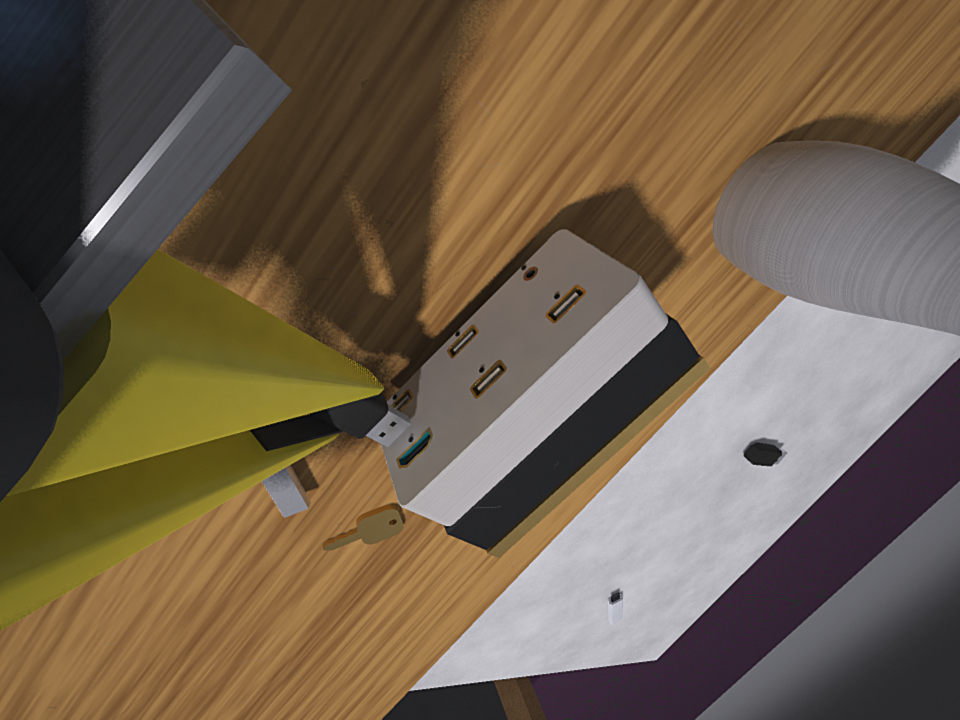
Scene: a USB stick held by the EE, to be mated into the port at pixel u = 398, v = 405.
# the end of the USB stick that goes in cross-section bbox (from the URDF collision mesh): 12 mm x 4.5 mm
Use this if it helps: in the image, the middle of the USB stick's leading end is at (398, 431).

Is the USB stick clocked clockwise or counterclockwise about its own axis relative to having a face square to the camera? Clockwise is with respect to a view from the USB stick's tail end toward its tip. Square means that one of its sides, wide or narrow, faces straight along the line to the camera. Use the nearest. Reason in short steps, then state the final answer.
Across its tip, its midline runs from (386, 443) to (410, 420)
Square to the camera, that would run from (389, 447) to (407, 416)
So it's rolled about 26° clockwise
So: clockwise
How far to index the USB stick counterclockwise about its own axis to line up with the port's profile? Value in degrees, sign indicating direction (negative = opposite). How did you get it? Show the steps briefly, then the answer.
Across its tip, its midline runs from (386, 443) to (410, 420)
Matched to the port, that would run from (386, 443) to (410, 420)
So it's rolled about 0°
So: 0
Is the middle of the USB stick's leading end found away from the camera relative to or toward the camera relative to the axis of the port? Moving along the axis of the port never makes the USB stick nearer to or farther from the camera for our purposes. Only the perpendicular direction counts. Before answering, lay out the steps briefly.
Tip at (398, 431), port at (398, 405)
Gap along the axis ≈ 1.3 mm
Pushed straight in, it lands at (401, 433)
Its miss has a component of 16.7 px toward the camera
Scale that way ≈ 1.58 px/mm
Offset = 16.7 / 1.58 = 10.6 mm
So: toward
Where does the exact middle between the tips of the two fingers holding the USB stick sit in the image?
(352, 404)
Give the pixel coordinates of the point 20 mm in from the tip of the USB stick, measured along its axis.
(353, 407)
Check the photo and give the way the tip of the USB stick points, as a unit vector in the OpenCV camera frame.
[0.61, 0.50, 0.62]
